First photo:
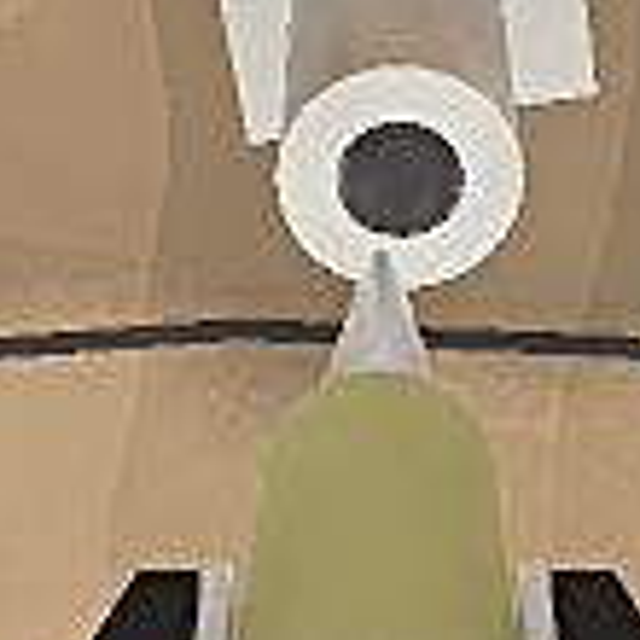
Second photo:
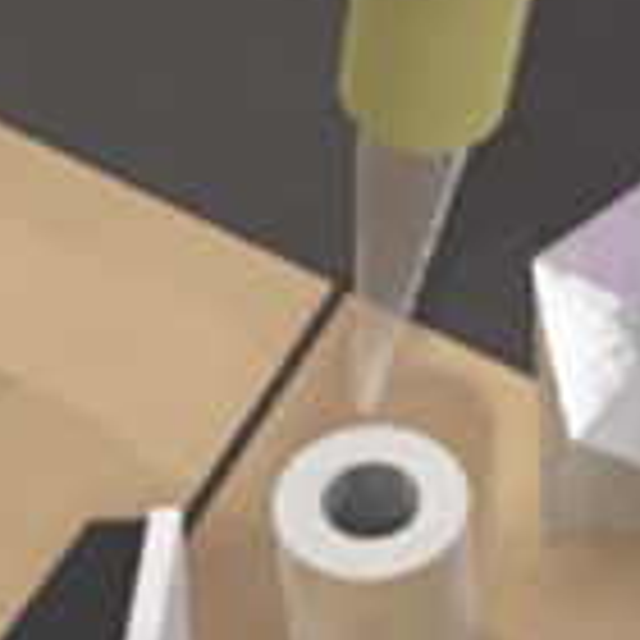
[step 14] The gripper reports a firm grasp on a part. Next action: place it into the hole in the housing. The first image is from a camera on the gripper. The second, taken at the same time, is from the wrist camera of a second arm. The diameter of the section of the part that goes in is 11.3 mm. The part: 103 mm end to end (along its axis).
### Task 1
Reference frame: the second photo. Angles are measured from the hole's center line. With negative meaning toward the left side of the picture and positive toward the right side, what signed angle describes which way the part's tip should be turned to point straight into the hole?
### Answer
+9°

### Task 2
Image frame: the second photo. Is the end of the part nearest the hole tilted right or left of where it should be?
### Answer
left

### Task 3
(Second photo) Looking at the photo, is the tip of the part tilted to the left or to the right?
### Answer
To the left.

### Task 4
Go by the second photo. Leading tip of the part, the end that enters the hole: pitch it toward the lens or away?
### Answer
Toward the lens

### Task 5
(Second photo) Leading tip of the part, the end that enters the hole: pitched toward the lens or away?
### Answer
Away

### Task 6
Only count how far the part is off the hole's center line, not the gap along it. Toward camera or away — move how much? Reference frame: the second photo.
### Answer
2.0 mm toward the camera.
